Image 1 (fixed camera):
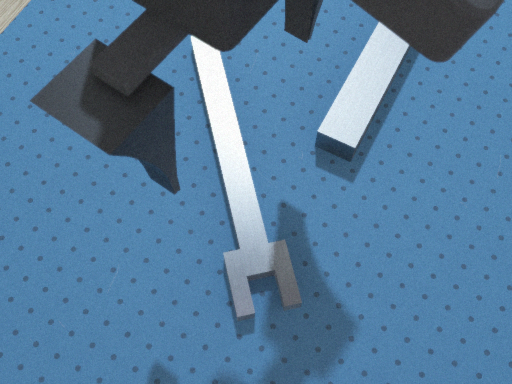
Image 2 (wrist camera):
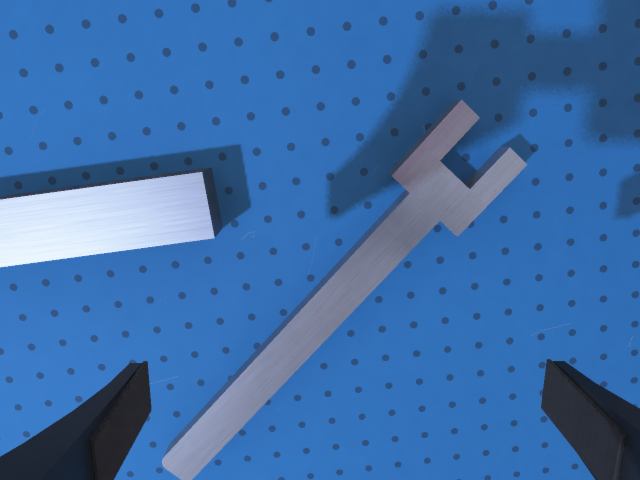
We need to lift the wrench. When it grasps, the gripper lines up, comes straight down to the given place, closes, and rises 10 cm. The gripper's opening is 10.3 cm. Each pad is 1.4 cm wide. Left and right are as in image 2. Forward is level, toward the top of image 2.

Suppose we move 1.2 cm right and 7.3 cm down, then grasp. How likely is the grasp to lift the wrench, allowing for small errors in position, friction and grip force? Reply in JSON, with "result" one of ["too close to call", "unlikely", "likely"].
{"result": "likely"}

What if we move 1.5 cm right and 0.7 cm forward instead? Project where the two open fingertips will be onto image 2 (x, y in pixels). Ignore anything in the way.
(206, 360) and (602, 358)

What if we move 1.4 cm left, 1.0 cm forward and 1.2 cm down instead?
(108, 330) and (477, 329)
